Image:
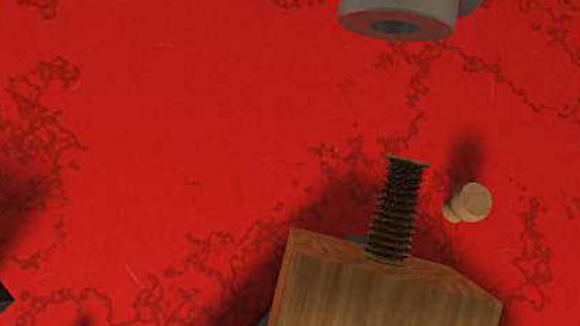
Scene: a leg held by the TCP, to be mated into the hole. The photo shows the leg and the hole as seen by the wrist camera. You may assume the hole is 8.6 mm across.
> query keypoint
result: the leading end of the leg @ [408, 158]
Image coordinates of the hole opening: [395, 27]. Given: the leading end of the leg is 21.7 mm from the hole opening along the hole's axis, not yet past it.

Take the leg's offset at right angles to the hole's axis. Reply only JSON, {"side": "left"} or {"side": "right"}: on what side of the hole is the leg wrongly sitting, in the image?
{"side": "right"}

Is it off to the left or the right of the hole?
right

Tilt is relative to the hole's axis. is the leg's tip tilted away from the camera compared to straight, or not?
no

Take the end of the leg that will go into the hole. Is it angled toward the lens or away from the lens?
Toward the lens

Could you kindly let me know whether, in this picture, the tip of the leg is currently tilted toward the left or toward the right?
The tip is tilted toward the right.

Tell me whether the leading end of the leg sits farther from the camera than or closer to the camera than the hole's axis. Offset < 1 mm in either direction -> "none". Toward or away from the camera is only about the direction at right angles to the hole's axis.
Farther

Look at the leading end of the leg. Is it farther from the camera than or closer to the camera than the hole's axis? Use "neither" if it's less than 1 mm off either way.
Farther
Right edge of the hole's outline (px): [420, 29]
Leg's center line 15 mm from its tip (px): [387, 245]
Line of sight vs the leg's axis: 89°
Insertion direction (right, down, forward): [0.15, -0.98, 0.09]
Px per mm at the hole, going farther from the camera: 1.6
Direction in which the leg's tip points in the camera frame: [0.24, -0.97, 0.01]
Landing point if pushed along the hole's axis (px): [424, 34]
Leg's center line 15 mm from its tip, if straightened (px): [397, 248]
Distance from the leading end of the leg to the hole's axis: 5.6 mm
